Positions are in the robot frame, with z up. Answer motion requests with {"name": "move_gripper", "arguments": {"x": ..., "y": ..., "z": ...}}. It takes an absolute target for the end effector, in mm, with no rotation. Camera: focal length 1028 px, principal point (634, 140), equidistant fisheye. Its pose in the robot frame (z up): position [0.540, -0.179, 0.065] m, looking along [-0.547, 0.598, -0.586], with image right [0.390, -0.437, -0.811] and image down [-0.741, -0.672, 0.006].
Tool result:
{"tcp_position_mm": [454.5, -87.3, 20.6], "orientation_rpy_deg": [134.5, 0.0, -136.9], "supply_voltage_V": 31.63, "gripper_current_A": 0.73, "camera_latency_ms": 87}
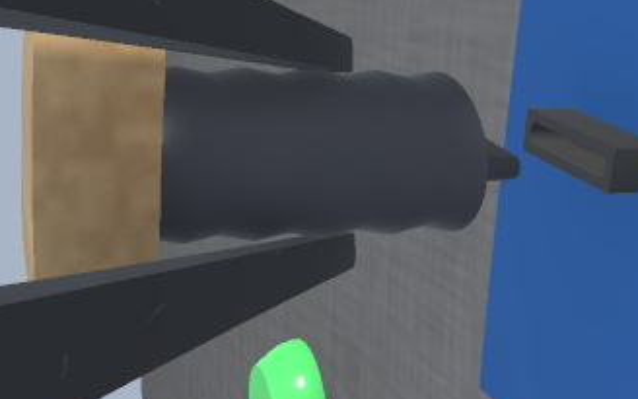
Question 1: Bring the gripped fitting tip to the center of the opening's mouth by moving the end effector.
{"name": "move_gripper", "arguments": {"x": 454.4, "y": -87.2, "z": 7.9}}

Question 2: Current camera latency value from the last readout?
87 ms

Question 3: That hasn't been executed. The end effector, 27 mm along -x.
{"name": "move_gripper", "arguments": {"x": 427.5, "y": -87.3, "z": 20.6}}
